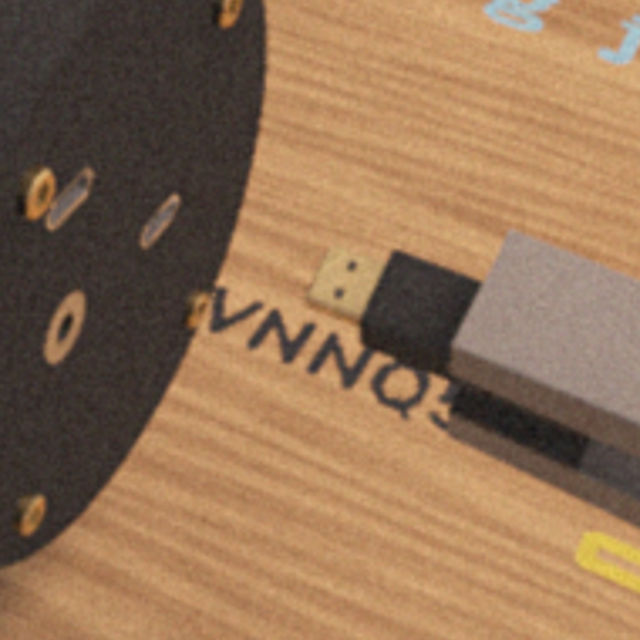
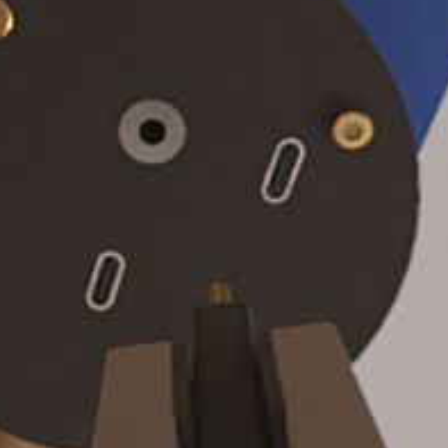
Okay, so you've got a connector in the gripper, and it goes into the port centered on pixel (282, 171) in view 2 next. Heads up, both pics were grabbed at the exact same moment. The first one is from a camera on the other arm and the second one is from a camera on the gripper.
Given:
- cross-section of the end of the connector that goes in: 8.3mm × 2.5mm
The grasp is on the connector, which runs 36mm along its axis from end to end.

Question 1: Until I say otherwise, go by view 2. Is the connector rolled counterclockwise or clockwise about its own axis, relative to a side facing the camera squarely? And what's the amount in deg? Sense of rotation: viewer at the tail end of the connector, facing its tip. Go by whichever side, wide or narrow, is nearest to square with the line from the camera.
counterclockwise, 2°
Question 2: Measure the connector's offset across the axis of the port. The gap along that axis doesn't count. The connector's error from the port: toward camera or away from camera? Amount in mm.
Away from camera, 6.3 mm.
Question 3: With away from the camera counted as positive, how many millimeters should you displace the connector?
-6.3 mm
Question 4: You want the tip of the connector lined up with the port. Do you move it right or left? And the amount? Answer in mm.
right, 11.1 mm
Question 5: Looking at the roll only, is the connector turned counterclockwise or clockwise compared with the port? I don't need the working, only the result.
counterclockwise
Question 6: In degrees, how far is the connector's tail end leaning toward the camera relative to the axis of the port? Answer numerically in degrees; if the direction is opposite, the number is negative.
-1
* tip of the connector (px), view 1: [318, 274]
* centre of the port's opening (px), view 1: [69, 198]
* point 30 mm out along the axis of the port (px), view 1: [321, 297]
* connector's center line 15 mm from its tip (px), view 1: [443, 322]
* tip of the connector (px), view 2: [221, 311]
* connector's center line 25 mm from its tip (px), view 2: [231, 428]
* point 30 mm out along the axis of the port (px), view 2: [307, 263]
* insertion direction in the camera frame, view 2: [-0.02, -0.50, 0.87]
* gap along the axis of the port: 25.8 mm
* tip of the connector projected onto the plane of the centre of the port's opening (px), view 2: [212, 226]
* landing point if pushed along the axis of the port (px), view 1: [115, 195]
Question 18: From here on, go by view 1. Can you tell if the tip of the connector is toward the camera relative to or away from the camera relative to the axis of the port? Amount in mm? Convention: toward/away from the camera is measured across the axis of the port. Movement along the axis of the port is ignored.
away, 12.6 mm
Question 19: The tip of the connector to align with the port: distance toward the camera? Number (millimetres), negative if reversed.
12.6
